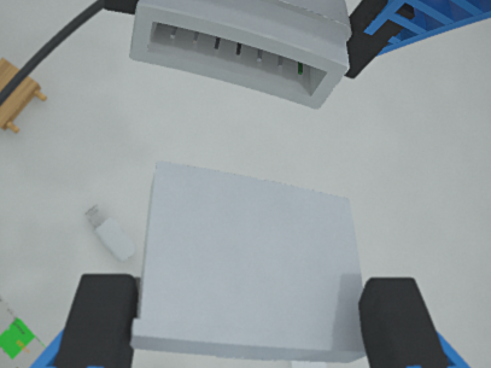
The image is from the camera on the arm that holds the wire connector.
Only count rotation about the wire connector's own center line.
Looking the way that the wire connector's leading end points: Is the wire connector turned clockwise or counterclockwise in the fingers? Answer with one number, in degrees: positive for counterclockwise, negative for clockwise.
-16

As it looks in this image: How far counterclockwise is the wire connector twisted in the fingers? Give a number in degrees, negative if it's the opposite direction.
-16

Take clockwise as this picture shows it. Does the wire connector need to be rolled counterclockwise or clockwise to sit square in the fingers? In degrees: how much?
counterclockwise, 16 degrees
